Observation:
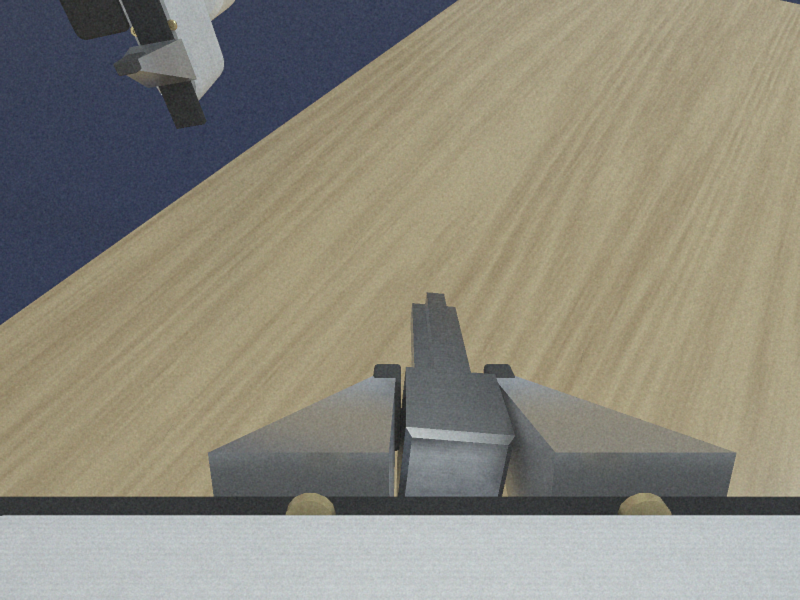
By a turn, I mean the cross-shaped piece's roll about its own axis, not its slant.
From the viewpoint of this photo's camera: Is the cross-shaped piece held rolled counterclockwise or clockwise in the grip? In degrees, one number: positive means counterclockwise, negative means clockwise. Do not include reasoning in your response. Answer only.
-6
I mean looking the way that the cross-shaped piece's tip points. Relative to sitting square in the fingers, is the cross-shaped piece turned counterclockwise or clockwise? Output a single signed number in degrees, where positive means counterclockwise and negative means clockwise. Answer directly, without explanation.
-6
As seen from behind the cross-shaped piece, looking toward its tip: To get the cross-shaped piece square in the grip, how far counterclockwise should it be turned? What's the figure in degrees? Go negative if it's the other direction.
6
